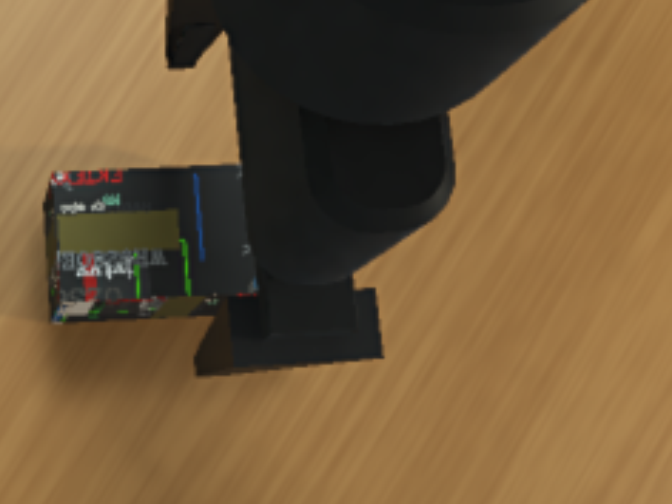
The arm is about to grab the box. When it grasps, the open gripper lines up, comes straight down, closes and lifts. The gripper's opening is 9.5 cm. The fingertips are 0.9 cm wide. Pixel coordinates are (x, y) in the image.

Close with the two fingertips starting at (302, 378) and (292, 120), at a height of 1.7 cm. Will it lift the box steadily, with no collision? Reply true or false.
true
